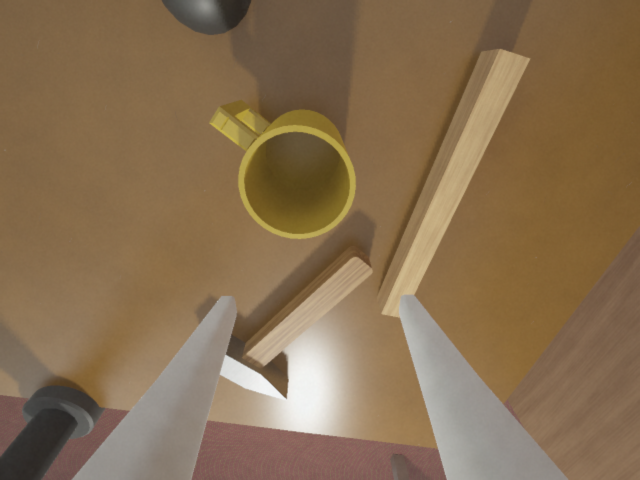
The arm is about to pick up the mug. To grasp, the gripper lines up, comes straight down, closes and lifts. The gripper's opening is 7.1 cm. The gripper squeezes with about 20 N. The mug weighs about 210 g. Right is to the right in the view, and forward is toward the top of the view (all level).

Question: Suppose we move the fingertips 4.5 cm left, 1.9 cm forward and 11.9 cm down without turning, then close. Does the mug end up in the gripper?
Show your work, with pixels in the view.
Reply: Open fingertips: (207, 180) and (303, 180)
Their height above the table: 5.8 cm
Way in: clear.
The fingers overlap it by 3.8 cm from their tips.
Width at the pads: 0.7 cm
Once gripped, the pads press on it about 10° from head-on.
Weight: about 210 g
Center of mass: (294, 159), 3.1 cm horizontally from the middle of where it's gripped
The pads can hold that.
Answer: Yes

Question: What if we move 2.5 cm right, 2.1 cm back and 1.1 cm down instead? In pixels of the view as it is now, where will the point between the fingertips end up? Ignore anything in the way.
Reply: (367, 322)

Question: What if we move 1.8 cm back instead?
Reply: (318, 335)

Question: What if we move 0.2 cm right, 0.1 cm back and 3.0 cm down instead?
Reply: (322, 269)

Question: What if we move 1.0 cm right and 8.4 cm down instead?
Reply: (331, 223)

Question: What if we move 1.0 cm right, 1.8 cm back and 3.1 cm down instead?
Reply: (335, 293)

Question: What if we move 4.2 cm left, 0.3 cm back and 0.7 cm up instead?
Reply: (215, 321)

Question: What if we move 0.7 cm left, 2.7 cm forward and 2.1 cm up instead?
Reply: (296, 281)

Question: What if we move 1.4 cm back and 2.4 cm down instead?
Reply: (317, 296)
